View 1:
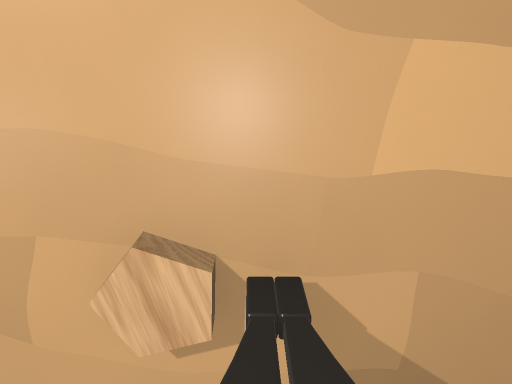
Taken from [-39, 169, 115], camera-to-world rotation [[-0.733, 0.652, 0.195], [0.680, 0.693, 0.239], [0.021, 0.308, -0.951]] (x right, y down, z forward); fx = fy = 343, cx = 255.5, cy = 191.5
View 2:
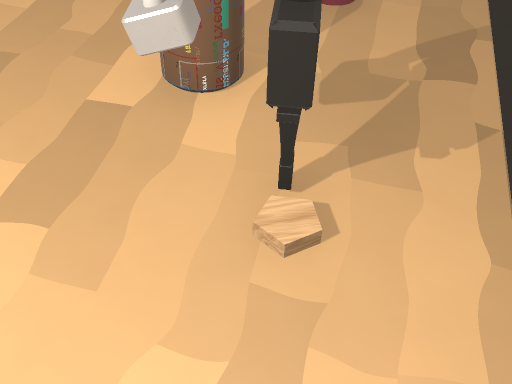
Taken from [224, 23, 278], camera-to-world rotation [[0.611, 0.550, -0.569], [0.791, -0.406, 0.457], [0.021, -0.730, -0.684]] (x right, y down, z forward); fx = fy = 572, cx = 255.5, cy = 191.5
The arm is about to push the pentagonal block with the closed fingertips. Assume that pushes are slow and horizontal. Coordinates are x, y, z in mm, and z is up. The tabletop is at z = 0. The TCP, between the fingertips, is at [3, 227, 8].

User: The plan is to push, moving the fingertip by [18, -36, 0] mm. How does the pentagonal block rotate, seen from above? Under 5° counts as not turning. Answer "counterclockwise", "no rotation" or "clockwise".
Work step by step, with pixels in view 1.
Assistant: The push goes from [273, 287] to [165, 252].
In view 1, it goes mostly left.
The center of mass is at [161, 295].
The push's line passes above the center of mass.
Pushing left, above the center of mass, turns it counterclockwise.
Answer: counterclockwise
